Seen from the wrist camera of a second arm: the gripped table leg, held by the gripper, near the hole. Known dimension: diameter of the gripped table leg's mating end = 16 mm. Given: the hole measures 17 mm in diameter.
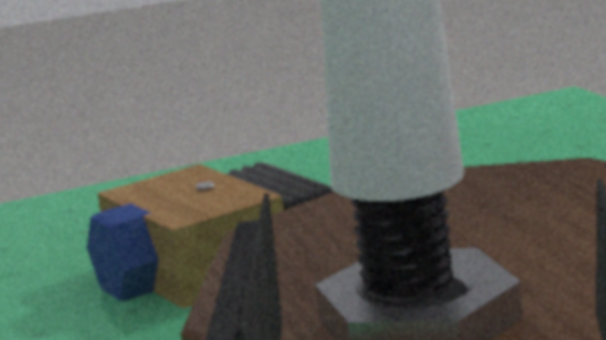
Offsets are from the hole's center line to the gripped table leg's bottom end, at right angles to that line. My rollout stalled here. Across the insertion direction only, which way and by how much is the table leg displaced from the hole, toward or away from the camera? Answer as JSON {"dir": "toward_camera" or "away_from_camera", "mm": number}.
{"dir": "toward_camera", "mm": 1.8}

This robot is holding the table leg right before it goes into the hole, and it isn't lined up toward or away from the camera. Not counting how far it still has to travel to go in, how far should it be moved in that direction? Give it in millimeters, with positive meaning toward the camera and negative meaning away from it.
-1.8 mm

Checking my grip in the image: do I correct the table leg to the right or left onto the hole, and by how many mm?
Right, 1.5 mm
